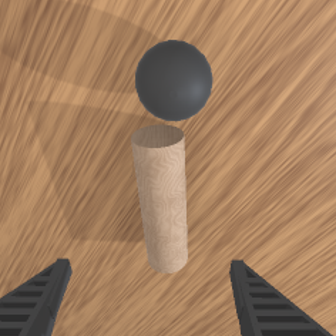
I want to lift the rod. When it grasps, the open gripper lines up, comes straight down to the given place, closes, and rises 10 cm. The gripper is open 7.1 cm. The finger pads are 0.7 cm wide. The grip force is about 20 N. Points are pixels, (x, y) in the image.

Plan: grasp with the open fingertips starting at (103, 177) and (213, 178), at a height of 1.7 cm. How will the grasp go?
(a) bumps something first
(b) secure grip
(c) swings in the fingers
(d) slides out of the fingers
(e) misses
b
